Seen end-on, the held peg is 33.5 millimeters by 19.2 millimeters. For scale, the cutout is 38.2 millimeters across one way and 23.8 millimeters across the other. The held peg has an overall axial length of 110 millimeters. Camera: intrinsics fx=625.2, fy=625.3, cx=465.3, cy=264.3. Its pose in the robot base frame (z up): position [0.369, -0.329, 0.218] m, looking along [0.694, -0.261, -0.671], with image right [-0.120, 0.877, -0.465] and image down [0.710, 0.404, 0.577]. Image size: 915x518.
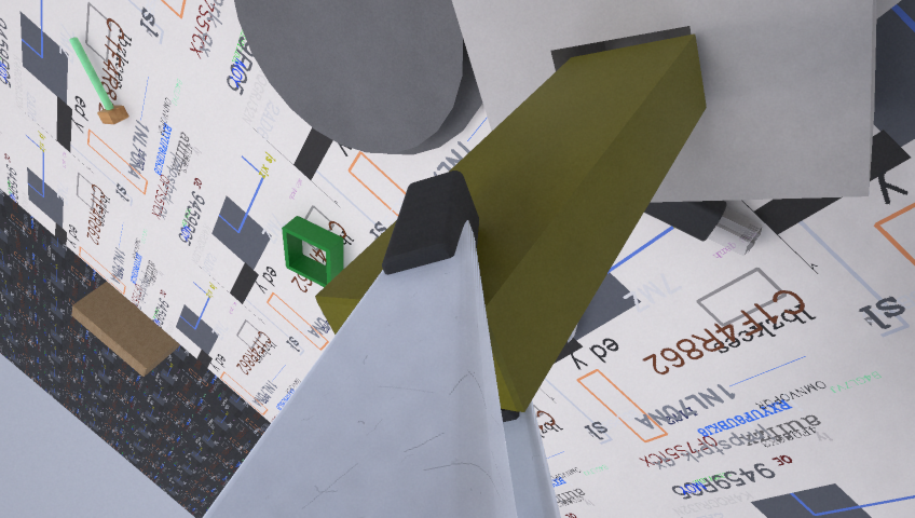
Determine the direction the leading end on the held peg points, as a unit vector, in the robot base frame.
[-0.02, 0.03, -1.00]
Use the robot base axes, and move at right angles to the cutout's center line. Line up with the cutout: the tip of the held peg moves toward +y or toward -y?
-y
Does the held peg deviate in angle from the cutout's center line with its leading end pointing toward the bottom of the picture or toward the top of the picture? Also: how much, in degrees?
1 deg up
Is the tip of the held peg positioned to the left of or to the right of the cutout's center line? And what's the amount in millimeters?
4.2 mm right
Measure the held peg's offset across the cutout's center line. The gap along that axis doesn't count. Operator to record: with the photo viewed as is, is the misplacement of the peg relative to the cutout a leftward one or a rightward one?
Rightward
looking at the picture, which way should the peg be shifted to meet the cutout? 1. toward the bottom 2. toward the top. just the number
1
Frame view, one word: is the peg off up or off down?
up
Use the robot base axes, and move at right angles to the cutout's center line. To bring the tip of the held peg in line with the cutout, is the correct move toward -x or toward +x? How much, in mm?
2.9 mm +x
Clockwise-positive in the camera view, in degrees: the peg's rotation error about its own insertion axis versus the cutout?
-2°
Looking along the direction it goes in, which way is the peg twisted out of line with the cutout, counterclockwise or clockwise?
It's twisted 2° counterclockwise out of line.
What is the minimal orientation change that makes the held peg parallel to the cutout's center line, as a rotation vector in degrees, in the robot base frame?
[-2, -1, 0]
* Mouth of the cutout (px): (623, 81)
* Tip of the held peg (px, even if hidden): (637, 80)
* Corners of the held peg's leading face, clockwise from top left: (574, 58), (693, 36), (704, 103), (589, 118)
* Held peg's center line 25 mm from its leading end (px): (604, 120)
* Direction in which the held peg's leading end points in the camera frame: [0.50, -0.58, 0.65]
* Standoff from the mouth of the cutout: 2.6 mm
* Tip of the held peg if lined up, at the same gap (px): (620, 85)
